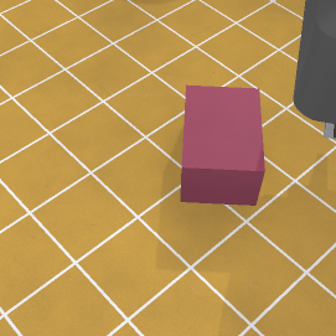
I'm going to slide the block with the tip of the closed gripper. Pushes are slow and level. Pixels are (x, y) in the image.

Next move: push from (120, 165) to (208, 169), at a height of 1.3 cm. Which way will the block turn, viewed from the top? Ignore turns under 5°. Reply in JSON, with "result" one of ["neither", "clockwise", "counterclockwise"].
{"result": "counterclockwise"}
